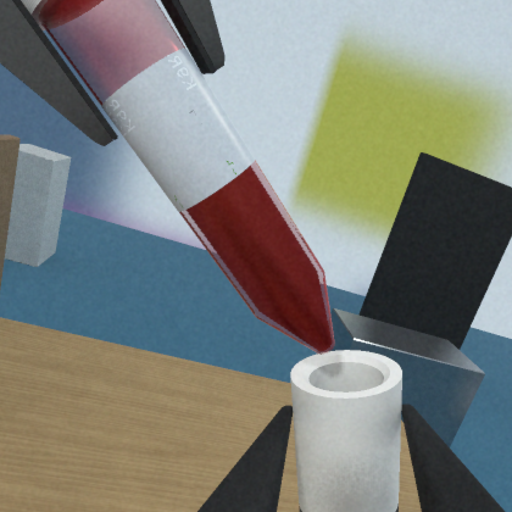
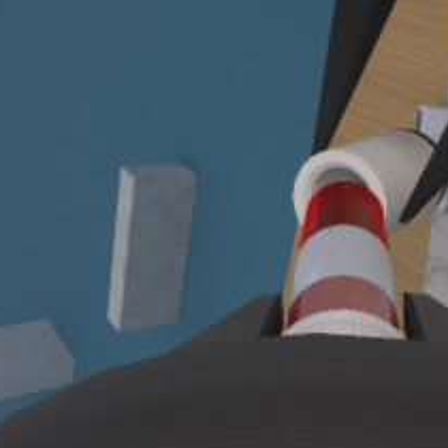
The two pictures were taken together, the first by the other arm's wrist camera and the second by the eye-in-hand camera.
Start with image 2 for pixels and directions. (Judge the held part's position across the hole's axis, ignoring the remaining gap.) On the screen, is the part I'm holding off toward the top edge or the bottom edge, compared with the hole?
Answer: top

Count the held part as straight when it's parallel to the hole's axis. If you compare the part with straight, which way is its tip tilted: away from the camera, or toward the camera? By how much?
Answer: Away from the camera, 24 degrees

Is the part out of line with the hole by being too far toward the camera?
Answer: Yes

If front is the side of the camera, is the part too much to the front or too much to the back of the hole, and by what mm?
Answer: Too much to the front, 12 mm.

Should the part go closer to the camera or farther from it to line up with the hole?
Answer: Farther

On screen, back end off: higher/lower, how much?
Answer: Lower, 18°

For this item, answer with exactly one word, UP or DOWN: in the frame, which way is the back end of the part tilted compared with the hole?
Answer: DOWN

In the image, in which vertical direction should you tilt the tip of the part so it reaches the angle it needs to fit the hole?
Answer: Down
